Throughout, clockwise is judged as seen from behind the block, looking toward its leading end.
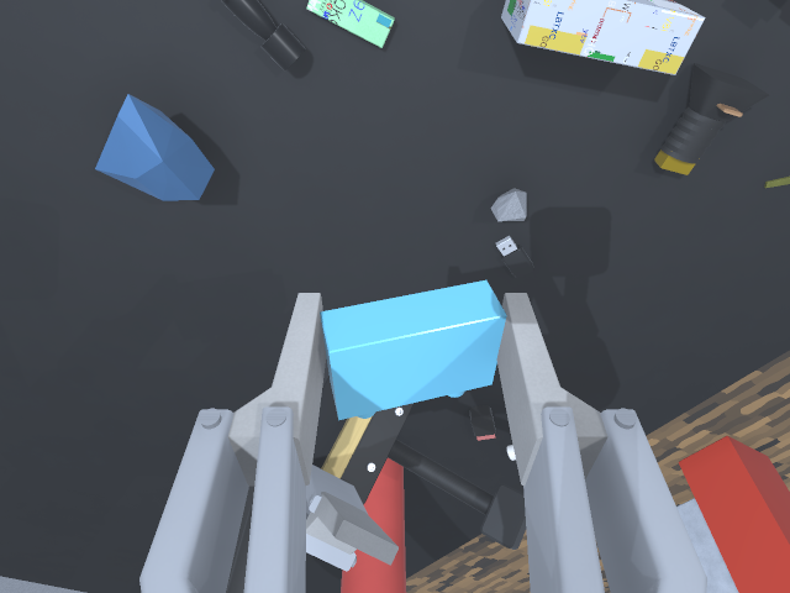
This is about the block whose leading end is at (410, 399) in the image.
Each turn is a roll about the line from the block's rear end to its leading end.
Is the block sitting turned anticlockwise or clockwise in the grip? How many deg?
Anticlockwise, 15.2°
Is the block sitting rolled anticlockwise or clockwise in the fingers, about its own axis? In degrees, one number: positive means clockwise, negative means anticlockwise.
-15.2
